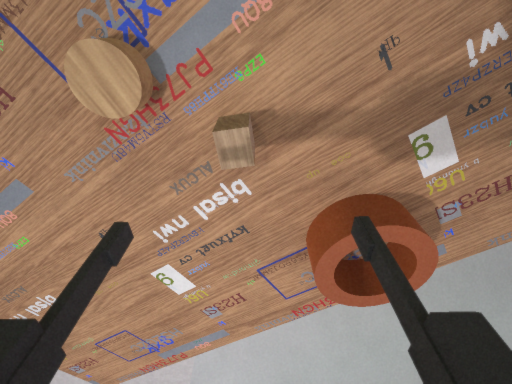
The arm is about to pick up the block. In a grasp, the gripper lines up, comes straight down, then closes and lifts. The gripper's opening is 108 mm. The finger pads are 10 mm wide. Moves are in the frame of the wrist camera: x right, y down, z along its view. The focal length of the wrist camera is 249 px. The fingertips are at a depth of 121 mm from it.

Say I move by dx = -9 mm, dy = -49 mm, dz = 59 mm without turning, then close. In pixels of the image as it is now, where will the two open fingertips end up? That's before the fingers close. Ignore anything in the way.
(158, 149) and (307, 145)

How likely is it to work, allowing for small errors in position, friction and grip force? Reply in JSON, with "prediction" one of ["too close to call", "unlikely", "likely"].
{"prediction": "too close to call"}

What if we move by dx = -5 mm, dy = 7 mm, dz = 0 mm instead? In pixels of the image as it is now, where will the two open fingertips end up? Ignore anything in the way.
(122, 244) and (342, 239)

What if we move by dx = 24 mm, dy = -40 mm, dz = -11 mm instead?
(172, 144) and (414, 137)

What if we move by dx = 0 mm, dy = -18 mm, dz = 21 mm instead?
(149, 193) and (338, 188)

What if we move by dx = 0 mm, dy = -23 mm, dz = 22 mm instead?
(150, 184) and (337, 179)

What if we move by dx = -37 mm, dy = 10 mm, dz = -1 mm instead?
(55, 250) and (276, 245)

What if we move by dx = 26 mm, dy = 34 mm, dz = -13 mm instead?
(176, 310) and (423, 306)

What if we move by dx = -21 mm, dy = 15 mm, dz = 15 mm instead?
(107, 253) and (303, 248)

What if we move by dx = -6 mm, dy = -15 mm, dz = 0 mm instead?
(118, 199) and (339, 193)
